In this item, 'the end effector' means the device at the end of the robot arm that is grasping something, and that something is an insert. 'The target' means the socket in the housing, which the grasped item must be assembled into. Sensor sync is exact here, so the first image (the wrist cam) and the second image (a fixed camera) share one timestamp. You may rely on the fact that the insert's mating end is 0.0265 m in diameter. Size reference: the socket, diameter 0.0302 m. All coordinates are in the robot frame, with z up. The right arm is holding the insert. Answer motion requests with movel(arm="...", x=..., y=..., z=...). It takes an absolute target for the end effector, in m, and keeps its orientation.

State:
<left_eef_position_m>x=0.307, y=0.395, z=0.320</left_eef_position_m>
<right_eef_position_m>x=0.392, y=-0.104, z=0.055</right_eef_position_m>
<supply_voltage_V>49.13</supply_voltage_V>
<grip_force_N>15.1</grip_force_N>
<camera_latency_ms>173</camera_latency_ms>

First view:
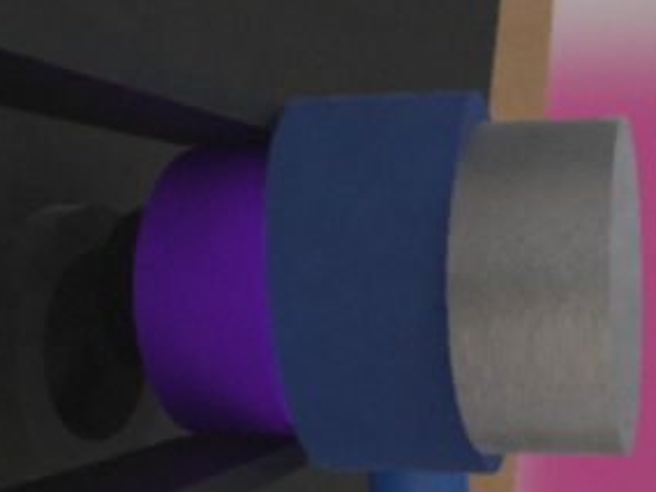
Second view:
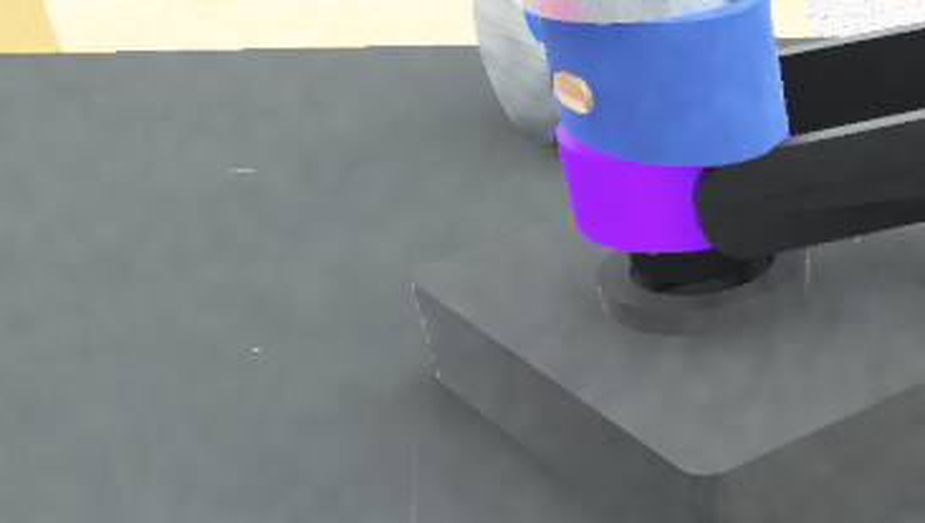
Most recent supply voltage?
49.13 V
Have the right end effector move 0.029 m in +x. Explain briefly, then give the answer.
Now at x=0.392, y=-0.104, z=0.055
Move by x=0.029, y=0.000, z=0.000
x: 0.392 + 0.029 = 0.421
y: -0.104 + 0.000 = -0.104
z: 0.055 + 0.000 = 0.055
So: movel(arm="right", x=0.421, y=-0.104, z=0.055)
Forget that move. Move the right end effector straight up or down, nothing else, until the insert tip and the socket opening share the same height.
movel(arm="right", x=0.392, y=-0.104, z=0.049)
